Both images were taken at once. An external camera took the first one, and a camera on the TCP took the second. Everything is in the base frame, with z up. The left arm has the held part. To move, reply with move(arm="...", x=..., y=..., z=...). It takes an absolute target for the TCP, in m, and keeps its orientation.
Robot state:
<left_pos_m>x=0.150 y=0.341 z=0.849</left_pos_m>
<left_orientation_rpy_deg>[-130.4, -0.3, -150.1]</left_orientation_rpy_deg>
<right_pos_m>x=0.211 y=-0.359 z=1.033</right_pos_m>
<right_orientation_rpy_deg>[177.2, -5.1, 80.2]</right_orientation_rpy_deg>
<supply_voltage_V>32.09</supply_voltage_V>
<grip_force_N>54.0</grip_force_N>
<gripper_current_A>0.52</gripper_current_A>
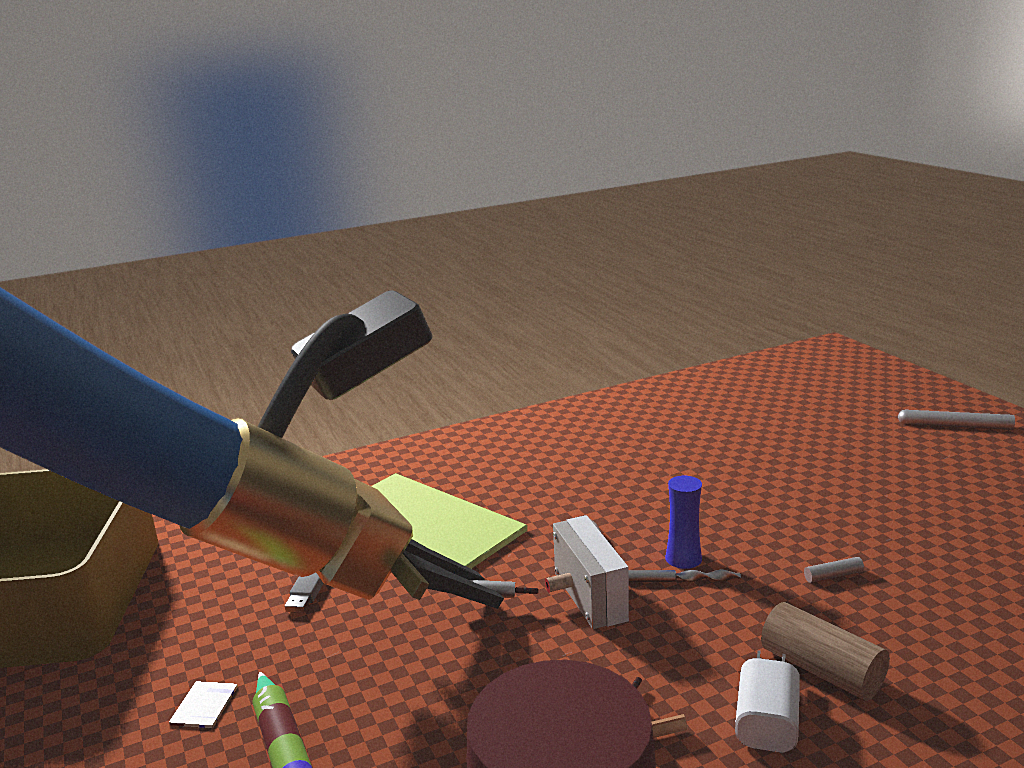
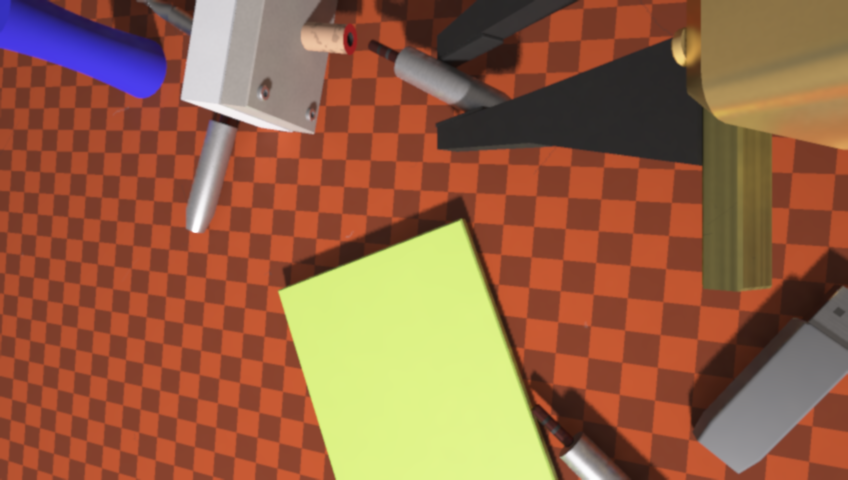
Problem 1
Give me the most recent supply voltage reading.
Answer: 32.09 V
